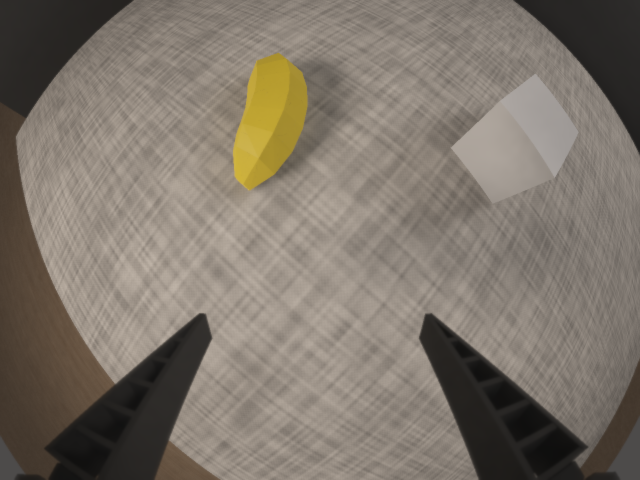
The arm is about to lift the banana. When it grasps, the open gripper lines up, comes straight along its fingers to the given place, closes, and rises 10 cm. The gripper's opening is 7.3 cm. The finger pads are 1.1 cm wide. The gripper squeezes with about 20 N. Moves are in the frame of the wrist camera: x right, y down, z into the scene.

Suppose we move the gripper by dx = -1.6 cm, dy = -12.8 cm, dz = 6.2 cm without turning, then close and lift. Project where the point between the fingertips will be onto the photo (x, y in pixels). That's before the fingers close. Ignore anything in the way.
[293, 85]

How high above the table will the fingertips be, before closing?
0.5 cm

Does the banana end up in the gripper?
Yes

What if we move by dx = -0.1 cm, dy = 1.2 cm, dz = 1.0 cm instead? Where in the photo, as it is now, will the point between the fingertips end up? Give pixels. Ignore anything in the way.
[313, 351]
